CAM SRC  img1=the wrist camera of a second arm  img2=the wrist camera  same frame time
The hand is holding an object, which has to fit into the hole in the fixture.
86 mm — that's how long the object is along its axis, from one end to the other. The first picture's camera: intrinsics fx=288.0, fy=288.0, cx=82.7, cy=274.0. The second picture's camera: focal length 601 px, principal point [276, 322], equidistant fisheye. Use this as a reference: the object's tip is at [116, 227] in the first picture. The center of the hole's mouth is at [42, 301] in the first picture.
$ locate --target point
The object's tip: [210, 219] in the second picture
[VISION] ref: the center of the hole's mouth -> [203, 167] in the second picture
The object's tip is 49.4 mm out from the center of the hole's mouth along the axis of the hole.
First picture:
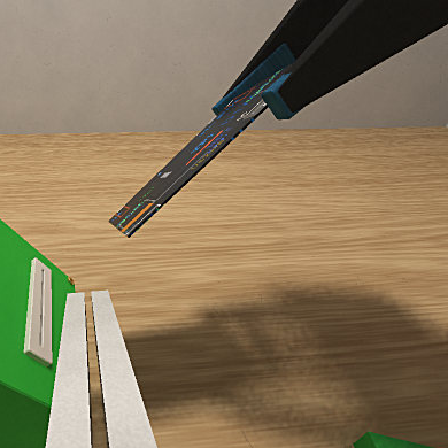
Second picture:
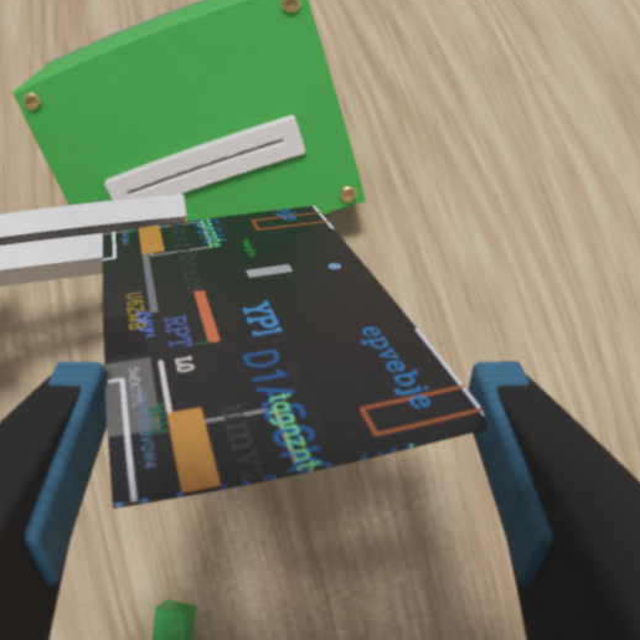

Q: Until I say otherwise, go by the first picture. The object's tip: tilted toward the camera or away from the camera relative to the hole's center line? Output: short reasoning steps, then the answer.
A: If it were straight, the object would be seen about 82° from end-on
It's seen about 92° from end-on
Its tail end leans 92 - 82 = 10° away from the camera, so its tip points toward the camera
Answer: Toward
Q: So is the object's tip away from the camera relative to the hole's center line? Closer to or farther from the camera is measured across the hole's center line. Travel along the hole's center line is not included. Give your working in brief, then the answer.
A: The first picture: tip at [116, 227], hole at [42, 301]
The second picture: tip at [210, 219], hole at [203, 167]
Let g be the gap along the axis, d the offset away from the first picture's camera, and s the offset downward in the first picture
s ≈ -6.1 mm
In the first picture it looks 44.6 mm out along the axis: 0.88 g + 0.48 d + 0.01 s = 44.6
In the second picture it looks 3.1 mm across the axis (right is positive): 1.0 d - 0.06 s = 3.1
Solving: g = 49.3 mm, d = 2.7 mm
Answer: Yes
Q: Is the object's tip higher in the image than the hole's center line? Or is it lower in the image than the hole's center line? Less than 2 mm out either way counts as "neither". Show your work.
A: Tip at [116, 227], hole at [42, 301]
Gap along the axis ≈ 49.4 mm
Pushed straight in, it lands at [37, 290]
Its miss has a component of 12.4 px up in the image
Scale that way ≈ 2.04 px/mm
Offset = 12.4 / 2.04 = 6.1 mm
Answer: Higher
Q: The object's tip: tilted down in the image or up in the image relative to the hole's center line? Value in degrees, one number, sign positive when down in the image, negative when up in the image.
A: 6
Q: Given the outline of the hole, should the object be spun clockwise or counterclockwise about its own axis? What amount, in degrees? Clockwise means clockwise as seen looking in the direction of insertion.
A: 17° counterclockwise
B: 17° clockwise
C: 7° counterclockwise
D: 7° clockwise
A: A
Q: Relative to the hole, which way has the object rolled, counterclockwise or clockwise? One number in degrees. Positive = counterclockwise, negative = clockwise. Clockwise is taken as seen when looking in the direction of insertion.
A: -17
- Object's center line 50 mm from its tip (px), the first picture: [206, 141]
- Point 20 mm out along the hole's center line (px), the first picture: [73, 278]
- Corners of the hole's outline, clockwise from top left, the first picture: [42, 269], [44, 271], [42, 344], [40, 342]
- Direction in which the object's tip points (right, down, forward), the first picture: [-0.72, 0.68, 0.16]
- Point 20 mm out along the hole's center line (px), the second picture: [200, 191]
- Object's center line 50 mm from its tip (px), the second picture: [255, 325]
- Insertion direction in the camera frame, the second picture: [-0.07, -0.59, 0.80]
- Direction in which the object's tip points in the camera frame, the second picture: [-0.25, -0.52, 0.81]
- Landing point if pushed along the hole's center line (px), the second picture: [214, 151]
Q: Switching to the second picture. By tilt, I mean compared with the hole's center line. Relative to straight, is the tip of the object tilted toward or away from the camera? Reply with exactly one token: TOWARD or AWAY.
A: AWAY
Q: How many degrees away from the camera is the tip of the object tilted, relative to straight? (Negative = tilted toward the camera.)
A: 5°
